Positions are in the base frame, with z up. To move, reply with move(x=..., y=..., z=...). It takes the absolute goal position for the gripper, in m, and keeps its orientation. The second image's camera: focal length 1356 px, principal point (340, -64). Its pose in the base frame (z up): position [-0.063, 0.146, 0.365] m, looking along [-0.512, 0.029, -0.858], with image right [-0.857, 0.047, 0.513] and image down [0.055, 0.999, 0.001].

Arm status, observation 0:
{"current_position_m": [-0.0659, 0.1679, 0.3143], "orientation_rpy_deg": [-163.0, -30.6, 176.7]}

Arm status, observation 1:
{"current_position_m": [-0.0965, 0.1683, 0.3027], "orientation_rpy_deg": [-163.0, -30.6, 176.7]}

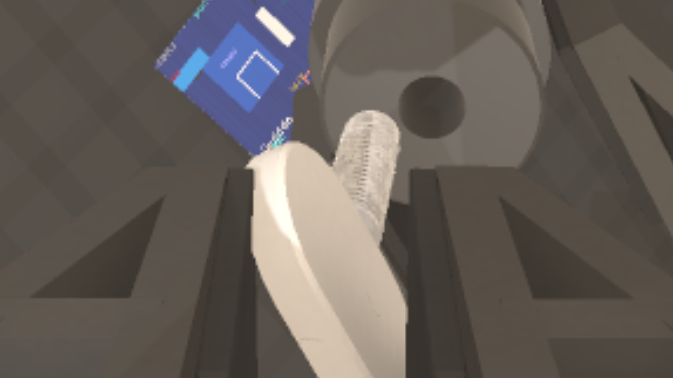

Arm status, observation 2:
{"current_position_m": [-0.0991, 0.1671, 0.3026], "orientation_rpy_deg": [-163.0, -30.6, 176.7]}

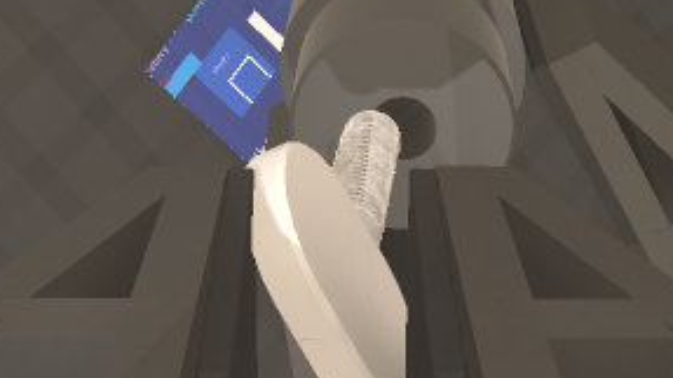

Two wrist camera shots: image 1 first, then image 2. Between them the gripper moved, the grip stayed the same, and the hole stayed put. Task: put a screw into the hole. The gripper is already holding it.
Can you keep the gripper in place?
move(x=-0.0991, y=0.1671, z=0.3026)

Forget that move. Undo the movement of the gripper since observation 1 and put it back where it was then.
move(x=-0.0965, y=0.1683, z=0.3027)

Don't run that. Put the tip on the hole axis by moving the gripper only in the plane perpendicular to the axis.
move(x=-0.1011, y=0.1694, z=0.3032)
